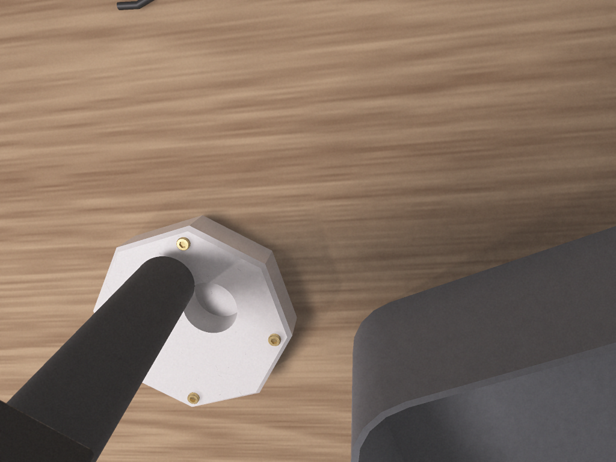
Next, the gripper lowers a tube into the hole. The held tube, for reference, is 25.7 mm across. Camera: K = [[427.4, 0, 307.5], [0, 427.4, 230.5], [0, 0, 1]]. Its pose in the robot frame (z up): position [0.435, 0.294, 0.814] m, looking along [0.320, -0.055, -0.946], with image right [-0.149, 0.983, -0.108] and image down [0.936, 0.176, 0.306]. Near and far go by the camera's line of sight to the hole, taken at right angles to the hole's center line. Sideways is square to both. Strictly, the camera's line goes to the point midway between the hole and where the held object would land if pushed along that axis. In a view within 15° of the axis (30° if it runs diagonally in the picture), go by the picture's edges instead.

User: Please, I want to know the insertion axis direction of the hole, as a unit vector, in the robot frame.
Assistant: [0.00, 0.00, -1.00]

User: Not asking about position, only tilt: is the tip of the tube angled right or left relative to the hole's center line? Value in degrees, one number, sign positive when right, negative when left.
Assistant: -4

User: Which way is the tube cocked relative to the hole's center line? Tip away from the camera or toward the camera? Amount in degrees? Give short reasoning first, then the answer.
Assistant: If it were straight, the tube would be seen about 35° from end-on
It's seen about 31° from end-on
Its tail end leans 35 - 31 = 4° toward the camera, so its tip points away from the camera
Final answer: away, 4 deg

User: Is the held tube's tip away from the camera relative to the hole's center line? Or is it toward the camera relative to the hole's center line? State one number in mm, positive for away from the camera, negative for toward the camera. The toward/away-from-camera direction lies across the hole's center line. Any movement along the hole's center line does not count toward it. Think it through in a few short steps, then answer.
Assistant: Tip at [165, 283], hole at [209, 308]
Gap along the axis ≈ 7.3 mm
Pushed straight in, it lands at [172, 276]
Its miss has a component of 1.9 px toward the camera
Scale that way ≈ 1.89 px/mm
Offset = 1.9 / 1.89 = 1.0 mm
Final answer: -1.0

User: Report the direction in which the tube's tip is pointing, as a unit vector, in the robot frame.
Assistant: [0.02, -0.10, -0.99]

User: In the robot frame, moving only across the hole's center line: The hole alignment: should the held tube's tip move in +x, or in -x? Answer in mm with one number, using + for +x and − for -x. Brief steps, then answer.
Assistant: Move right ≈ 22.3 mm, along [0.52, 0.86, 0.00]
Move away from the camera ≈ 1.0 mm, along [0.86, -0.52, 0.00]
x: 22.3 × 0.52 + 1.0 × 0.86 = 12.5 mm
Final answer: 12.5

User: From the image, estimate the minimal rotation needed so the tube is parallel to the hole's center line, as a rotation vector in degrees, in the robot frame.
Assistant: [6, 1, 0]

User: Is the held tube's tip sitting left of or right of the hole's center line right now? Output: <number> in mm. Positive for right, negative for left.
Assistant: -22.3

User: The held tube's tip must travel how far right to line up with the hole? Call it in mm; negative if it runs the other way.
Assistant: 22.3
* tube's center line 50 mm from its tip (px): [116, 348]
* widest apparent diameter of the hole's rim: 56 px
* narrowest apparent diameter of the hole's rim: 48 px
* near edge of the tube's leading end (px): [182, 262]
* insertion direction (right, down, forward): [0.11, -0.31, 0.95]
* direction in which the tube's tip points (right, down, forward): [0.01, -0.31, 0.95]
